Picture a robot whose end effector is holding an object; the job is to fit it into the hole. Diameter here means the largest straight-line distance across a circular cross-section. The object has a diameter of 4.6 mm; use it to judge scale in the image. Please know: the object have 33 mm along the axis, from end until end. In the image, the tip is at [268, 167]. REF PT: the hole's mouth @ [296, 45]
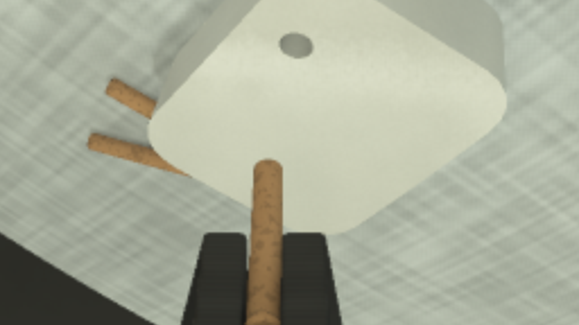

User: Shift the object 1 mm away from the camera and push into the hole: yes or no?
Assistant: No. That move goes the wrong way. Tilt the object's back end 8 deg left and 10 deg away from the camera, pivoting on its tip. Move the object 1 mm towards the camera. Then guide it straight in.
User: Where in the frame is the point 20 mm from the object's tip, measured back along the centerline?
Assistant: [265, 259]
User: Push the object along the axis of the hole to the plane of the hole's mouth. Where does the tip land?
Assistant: [297, 48]
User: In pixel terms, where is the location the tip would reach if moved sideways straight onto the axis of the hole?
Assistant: [267, 164]
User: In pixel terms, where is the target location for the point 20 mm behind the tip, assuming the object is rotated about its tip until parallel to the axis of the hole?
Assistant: [241, 269]
